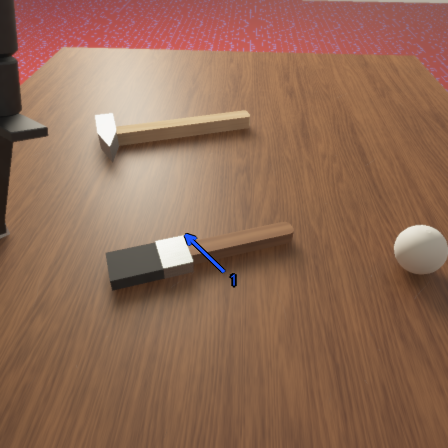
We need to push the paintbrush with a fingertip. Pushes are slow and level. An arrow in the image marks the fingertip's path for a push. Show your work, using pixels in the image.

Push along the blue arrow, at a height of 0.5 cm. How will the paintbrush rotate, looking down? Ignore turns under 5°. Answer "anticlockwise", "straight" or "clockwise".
Center of mass: (191, 252)
Path: (223, 271) to (186, 235)
Looking along the push, its line passes 1.0 cm right of the center of mass.
Pushing on the right turns it counterclockwise.
Answer: anticlockwise
